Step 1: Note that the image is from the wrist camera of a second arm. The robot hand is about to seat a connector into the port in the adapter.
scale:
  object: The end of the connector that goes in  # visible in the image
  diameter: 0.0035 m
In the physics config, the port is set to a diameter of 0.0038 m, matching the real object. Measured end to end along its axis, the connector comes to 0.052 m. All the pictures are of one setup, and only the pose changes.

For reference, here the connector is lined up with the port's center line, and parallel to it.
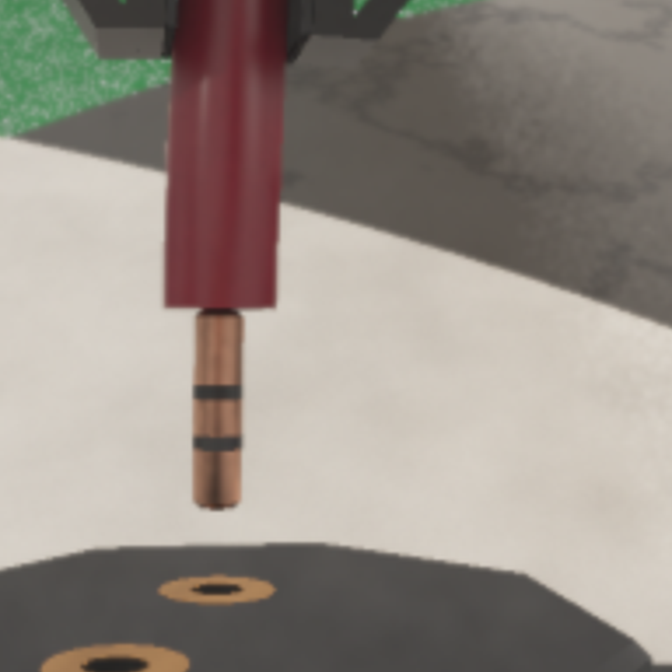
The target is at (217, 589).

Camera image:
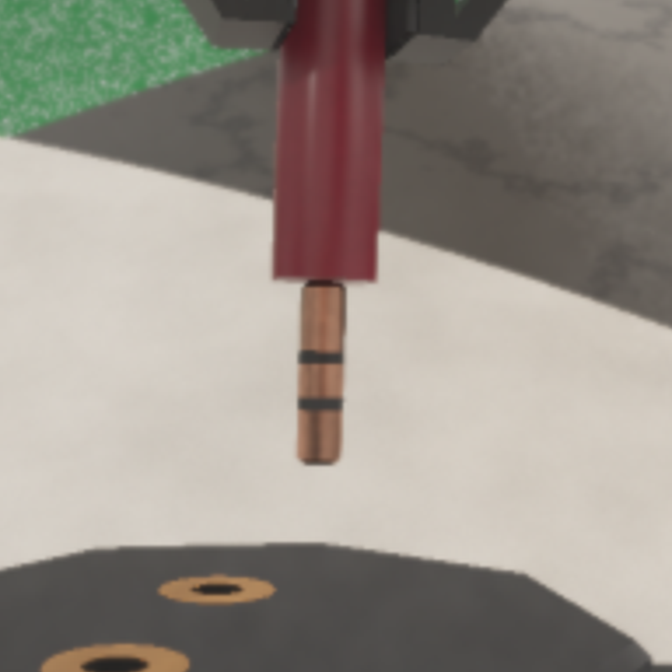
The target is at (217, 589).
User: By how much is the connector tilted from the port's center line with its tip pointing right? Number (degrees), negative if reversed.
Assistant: 0.0
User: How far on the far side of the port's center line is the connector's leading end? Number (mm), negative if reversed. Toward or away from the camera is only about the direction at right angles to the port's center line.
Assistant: +6
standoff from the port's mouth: 8 mm

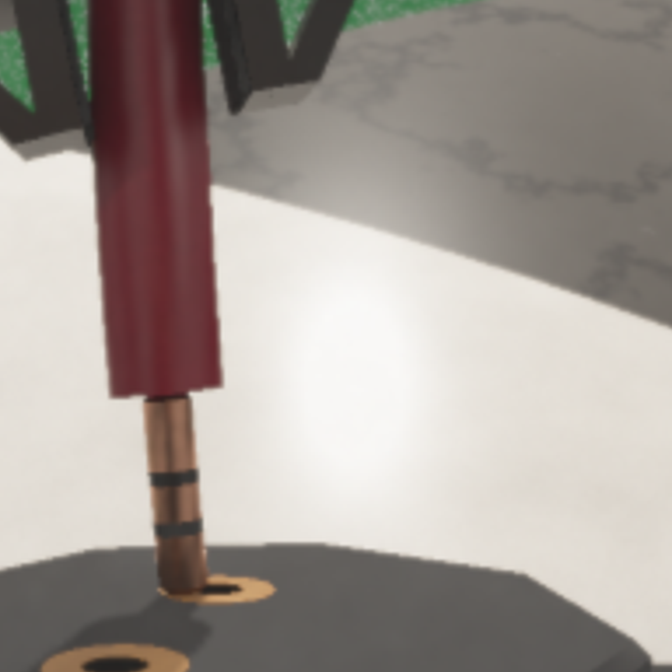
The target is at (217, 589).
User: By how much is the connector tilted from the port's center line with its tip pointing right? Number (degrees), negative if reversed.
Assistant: +5.1
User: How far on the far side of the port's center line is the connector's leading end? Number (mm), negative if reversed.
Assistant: -2
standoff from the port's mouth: 0 mm

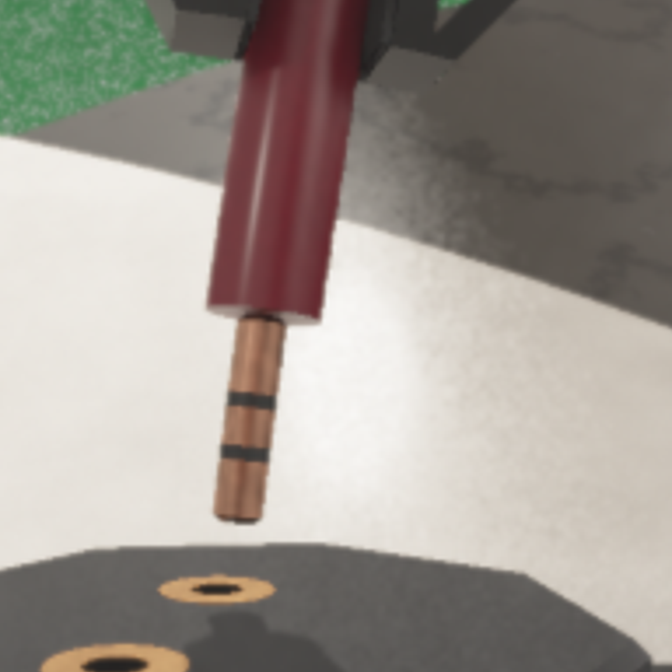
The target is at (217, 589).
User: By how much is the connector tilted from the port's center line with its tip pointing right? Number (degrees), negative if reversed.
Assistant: -6.5
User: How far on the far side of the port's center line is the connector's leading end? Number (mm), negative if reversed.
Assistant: -4
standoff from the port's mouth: 6 mm

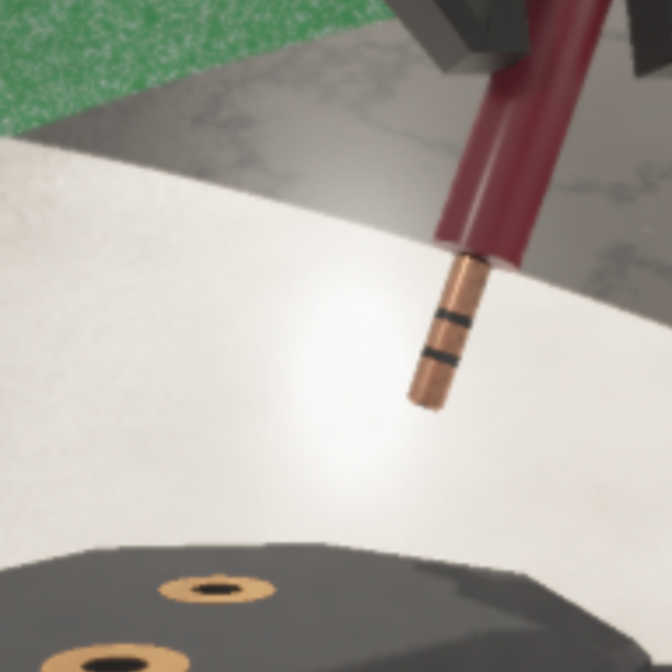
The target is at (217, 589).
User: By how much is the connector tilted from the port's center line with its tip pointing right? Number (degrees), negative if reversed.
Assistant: -16.8
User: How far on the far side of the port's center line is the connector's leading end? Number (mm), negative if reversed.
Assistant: +17
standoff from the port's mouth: 12 mm

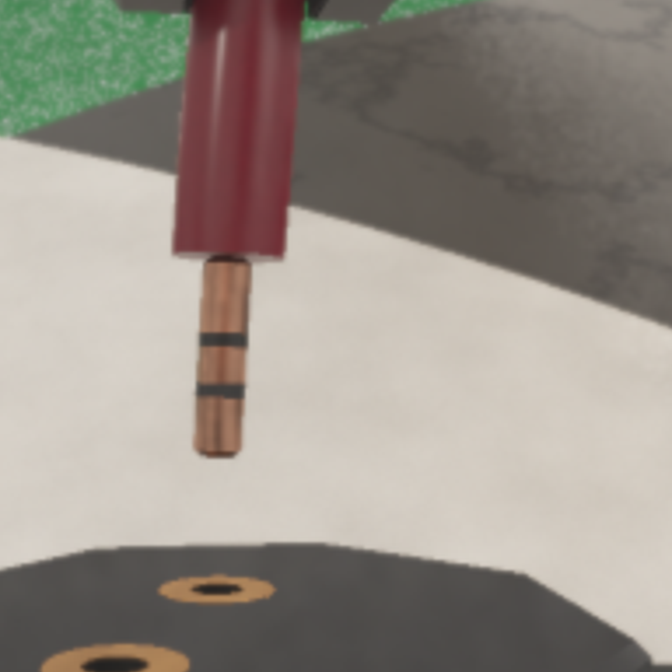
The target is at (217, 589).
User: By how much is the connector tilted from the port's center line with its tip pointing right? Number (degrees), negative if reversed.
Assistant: -2.0
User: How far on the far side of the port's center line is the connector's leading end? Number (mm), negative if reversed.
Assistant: 0
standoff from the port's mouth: 10 mm
